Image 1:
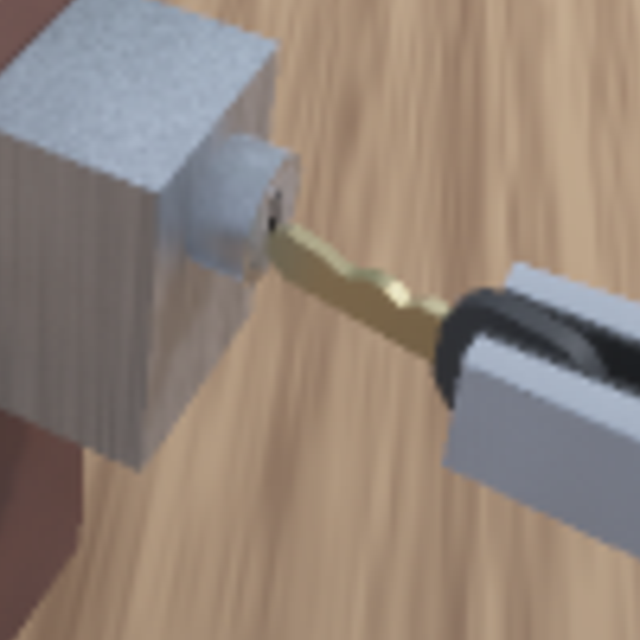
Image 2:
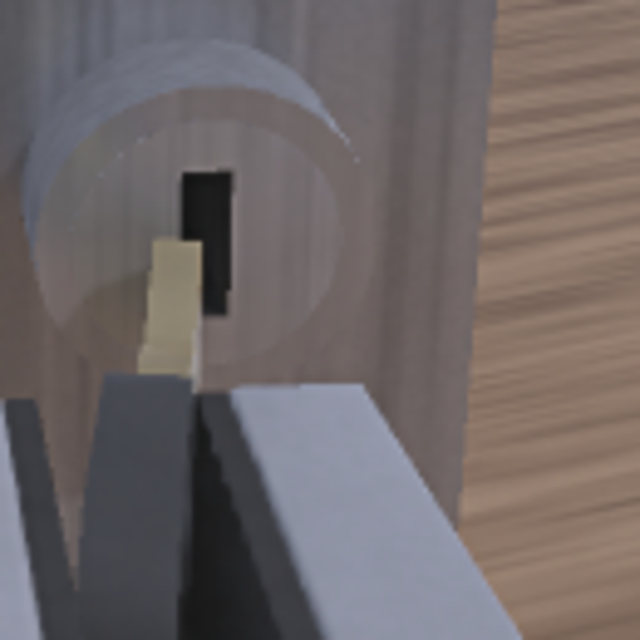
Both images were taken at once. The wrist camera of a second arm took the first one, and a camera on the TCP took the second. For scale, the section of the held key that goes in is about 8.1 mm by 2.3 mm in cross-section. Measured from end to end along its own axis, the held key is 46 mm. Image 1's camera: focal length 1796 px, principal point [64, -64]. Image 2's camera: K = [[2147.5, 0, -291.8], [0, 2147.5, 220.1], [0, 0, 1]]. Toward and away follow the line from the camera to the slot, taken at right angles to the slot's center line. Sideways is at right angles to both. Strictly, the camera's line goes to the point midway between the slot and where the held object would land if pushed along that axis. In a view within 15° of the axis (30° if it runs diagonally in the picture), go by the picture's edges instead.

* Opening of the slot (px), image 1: [273, 219]
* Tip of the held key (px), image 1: [270, 238]
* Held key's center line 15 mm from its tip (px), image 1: [369, 294]
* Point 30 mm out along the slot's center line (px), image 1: [499, 306]
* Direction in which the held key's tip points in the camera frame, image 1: [-0.75, -0.37, 0.54]
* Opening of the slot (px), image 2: [205, 245]
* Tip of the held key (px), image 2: [179, 285]
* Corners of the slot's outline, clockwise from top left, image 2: [180, 172], [233, 170], [229, 316], [178, 318]
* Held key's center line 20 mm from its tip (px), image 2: [159, 467]
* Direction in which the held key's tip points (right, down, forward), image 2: [0.24, -0.38, 0.89]
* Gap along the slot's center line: 0 mm
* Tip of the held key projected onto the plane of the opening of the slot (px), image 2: [177, 282]
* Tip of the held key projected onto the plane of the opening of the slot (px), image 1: [267, 237]
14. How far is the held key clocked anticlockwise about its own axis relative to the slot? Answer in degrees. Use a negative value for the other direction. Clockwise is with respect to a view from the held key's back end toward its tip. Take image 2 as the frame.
0.0
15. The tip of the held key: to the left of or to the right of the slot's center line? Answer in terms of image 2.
Left
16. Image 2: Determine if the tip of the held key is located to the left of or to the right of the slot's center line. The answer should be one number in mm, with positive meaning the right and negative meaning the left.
-2
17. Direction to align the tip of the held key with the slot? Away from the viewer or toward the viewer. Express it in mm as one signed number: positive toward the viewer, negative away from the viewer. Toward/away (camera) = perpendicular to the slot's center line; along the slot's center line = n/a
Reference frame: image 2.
+1
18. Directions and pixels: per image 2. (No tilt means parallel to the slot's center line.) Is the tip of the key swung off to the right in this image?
Yes.
